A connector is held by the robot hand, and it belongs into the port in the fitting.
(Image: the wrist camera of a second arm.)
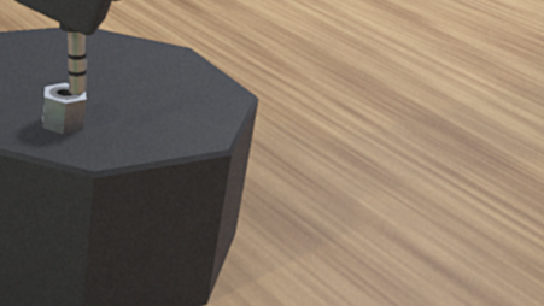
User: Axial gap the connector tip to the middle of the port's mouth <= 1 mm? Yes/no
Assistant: no

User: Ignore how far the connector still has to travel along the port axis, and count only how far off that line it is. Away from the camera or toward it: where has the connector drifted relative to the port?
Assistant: Toward it

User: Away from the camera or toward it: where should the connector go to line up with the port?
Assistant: Away from it

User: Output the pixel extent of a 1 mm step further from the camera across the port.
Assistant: 2.0

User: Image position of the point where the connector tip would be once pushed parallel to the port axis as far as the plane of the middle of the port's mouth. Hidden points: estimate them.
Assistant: [76, 108]

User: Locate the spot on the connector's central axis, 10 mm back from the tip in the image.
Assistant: [76, 46]

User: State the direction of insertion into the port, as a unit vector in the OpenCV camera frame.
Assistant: [-0.11, 0.91, 0.40]

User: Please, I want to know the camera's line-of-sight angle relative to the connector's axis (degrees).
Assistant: 67

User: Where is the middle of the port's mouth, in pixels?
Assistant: [65, 92]

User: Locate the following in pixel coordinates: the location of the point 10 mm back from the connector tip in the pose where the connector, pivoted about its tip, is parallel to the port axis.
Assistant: [81, 46]

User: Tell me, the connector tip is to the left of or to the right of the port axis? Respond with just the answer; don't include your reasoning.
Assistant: right

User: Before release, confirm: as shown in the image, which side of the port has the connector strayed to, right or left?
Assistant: Right

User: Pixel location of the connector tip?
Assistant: [77, 92]

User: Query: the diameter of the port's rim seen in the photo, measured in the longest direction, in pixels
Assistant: 19

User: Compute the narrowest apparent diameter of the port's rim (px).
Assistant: 8

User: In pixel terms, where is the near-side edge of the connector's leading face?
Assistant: [77, 95]

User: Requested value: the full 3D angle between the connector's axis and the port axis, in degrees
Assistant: 5
